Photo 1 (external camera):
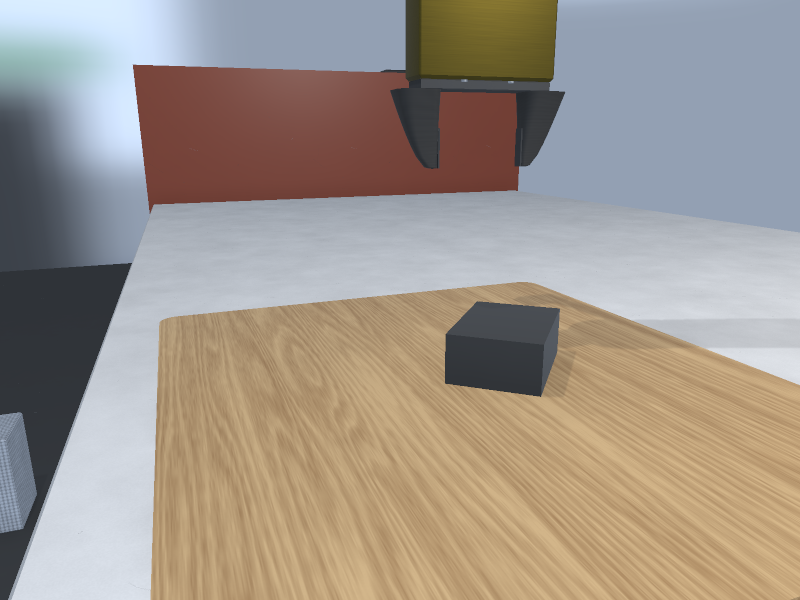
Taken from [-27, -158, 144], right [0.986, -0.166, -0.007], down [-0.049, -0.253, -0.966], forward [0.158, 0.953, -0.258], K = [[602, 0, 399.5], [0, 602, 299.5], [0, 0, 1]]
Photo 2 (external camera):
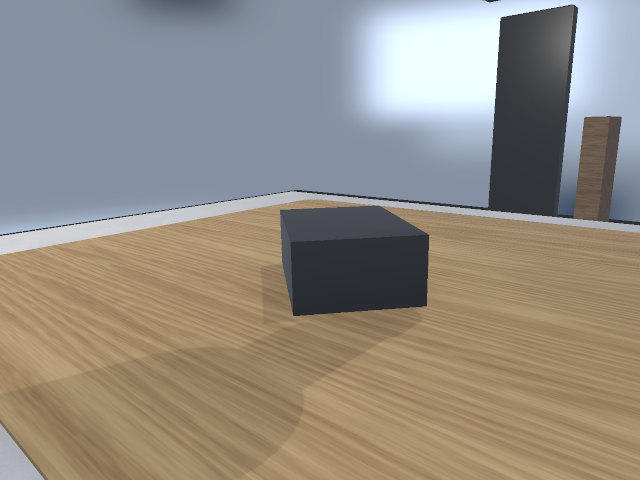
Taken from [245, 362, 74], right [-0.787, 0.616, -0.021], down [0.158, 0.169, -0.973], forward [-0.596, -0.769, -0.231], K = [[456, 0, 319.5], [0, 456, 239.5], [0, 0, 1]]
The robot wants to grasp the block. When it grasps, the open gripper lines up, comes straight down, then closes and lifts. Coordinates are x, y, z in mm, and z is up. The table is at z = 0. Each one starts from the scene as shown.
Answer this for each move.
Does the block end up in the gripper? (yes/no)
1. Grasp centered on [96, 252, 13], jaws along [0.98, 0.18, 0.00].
no
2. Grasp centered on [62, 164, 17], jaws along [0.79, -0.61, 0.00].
no
